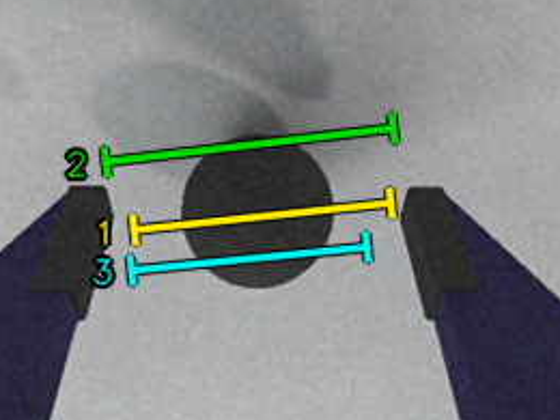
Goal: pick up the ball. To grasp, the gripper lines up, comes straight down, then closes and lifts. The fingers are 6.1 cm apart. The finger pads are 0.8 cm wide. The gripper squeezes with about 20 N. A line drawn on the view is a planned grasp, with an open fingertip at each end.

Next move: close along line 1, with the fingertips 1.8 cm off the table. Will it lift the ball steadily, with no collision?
Yes.
